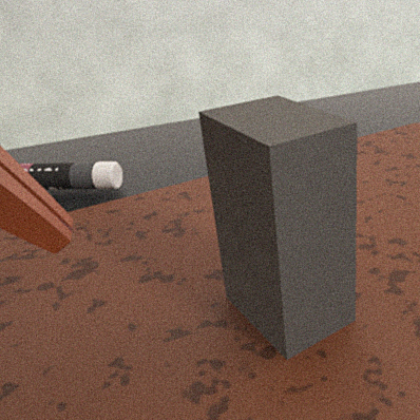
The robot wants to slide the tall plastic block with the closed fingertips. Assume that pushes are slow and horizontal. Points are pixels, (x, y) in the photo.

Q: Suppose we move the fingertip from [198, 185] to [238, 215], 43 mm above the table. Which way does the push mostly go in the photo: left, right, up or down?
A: right

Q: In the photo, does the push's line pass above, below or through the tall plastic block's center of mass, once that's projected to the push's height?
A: Below it

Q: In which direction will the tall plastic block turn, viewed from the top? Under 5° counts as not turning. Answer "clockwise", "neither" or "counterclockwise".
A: counterclockwise
